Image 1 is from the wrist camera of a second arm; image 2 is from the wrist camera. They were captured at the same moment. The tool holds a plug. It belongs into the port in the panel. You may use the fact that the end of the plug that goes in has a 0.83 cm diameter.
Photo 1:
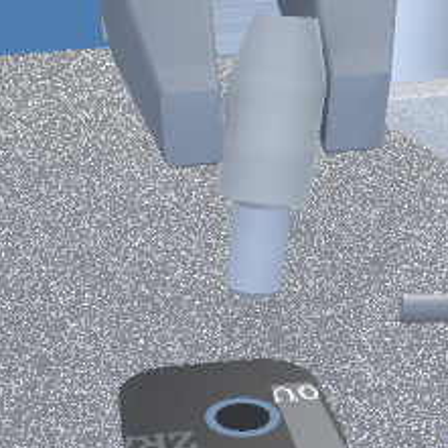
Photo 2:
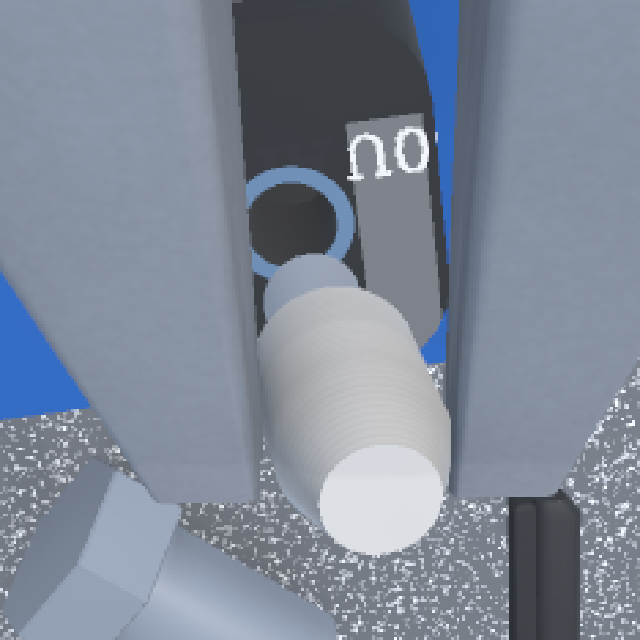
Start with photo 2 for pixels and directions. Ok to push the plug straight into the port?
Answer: No. Tilt the plug's rear end 6 degrees to the left and 5 degrees further from the camera, pivoting on its tip. Shift the plug 1.3 mm to the left and 2.9 mm further from the camera. Then push it straight in.
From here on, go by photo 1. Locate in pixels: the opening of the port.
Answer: x=242, y=416
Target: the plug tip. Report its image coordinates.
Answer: x=251, y=293
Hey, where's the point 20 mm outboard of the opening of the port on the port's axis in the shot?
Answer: x=244, y=298
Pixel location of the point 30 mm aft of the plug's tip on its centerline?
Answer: x=278, y=64
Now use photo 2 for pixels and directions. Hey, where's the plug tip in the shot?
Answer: x=310, y=294
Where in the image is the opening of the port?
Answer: x=291, y=225
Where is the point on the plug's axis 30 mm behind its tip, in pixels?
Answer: x=368, y=462
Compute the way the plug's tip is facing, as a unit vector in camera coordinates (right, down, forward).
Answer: [-0.15, -0.51, 0.85]
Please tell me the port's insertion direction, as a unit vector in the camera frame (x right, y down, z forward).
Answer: [-0.05, -0.59, 0.80]
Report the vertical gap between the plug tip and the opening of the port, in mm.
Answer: 19.5 mm
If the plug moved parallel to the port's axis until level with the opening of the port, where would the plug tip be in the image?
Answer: x=303, y=196
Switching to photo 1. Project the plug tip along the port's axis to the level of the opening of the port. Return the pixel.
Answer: x=249, y=407
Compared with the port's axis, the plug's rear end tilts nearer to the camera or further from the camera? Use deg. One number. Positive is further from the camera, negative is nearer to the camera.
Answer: 6
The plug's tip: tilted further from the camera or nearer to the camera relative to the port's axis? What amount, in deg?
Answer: Nearer, 6 degrees
